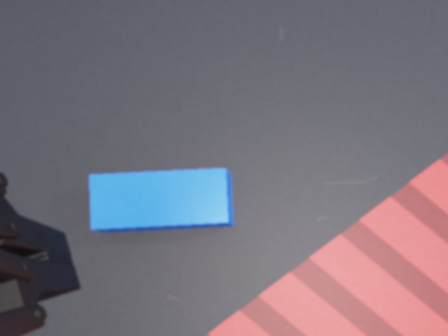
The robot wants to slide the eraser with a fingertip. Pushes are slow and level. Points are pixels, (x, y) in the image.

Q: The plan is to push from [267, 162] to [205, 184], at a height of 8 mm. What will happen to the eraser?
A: It slides along with almost no turn.
